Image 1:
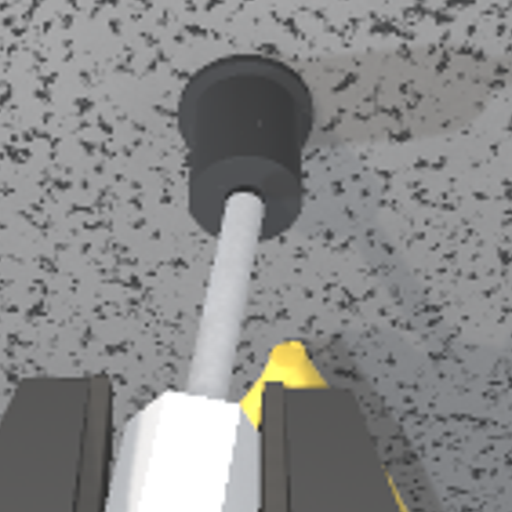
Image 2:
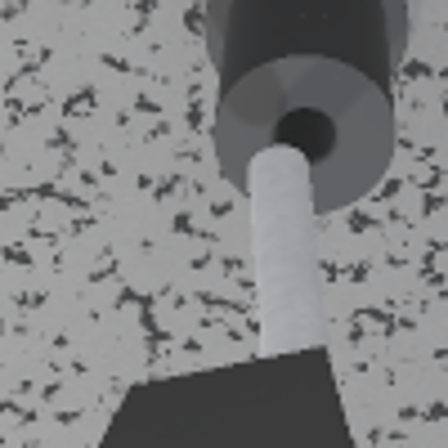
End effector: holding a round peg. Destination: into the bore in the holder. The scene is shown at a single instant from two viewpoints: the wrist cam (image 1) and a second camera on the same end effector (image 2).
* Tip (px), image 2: (278, 169)
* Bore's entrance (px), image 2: (304, 136)
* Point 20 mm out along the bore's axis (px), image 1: (245, 311)

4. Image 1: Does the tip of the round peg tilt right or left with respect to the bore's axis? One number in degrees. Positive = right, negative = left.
8

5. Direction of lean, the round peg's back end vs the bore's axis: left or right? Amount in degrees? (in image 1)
8° left
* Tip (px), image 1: (245, 206)

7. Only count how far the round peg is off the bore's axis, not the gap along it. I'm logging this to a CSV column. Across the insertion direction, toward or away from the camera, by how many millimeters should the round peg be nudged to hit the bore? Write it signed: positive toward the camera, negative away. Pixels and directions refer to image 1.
-2
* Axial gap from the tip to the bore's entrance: 0.004 m
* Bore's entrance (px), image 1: (245, 201)
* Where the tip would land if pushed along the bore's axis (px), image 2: (279, 144)
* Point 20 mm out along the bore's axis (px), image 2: (302, 301)

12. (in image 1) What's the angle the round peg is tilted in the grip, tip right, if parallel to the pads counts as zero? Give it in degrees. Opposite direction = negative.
8
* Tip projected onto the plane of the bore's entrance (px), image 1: (245, 188)

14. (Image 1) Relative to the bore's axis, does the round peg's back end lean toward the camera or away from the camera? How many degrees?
3° away
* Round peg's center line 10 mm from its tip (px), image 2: (287, 263)
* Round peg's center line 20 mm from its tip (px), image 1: (220, 324)
